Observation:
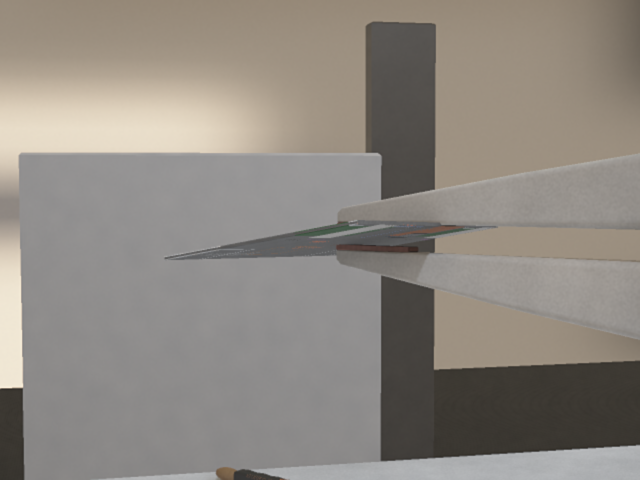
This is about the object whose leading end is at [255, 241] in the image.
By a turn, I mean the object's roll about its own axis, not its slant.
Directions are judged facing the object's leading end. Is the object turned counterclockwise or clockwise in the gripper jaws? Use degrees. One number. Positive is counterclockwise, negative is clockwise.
11

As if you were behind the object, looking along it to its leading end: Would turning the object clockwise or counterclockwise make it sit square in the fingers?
counterclockwise
